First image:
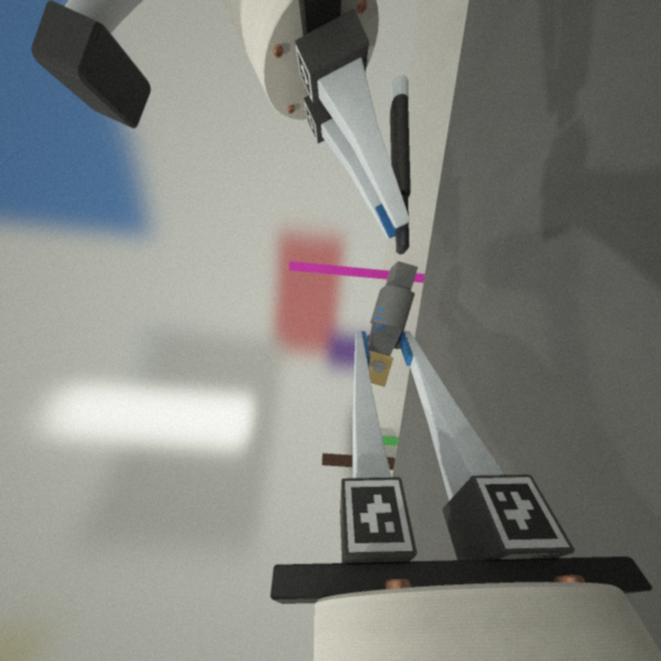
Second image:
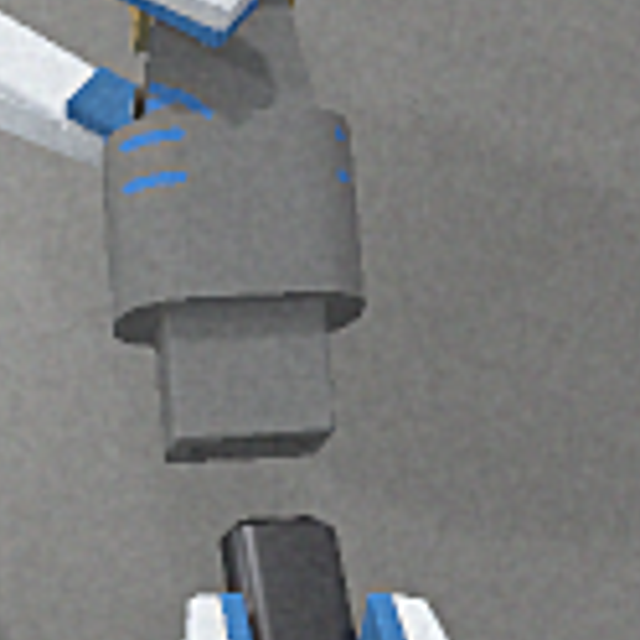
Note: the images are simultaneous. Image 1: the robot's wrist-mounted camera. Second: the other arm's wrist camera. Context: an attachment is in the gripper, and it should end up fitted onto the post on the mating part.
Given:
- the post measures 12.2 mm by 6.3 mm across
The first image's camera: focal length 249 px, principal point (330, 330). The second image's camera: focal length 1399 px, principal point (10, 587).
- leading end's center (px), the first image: (403, 267)
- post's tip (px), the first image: (402, 252)
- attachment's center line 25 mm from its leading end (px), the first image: (390, 310)
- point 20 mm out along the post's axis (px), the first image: (403, 287)
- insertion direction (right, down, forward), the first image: [-0.02, -1.00, 0.02]
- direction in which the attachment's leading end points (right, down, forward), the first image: [0.28, -0.96, -0.01]
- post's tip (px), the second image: (274, 524)
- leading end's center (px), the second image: (247, 448)
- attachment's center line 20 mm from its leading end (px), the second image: (233, 270)
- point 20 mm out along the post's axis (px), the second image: (246, 365)
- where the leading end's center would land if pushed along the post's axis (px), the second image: (260, 525)
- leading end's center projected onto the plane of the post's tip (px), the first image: (403, 251)
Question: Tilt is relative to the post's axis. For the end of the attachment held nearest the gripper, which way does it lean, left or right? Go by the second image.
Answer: right
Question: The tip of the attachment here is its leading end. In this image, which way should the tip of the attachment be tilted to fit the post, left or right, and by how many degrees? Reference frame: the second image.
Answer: Right, 5 degrees
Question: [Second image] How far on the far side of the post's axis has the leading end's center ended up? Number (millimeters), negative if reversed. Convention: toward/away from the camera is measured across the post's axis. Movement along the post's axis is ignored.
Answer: -0.5
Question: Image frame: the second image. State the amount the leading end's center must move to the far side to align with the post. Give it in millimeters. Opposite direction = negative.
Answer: 0.5
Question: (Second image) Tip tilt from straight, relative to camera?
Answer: 17° away from the camera.
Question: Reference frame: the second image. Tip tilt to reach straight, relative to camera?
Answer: 17° toward the camera.
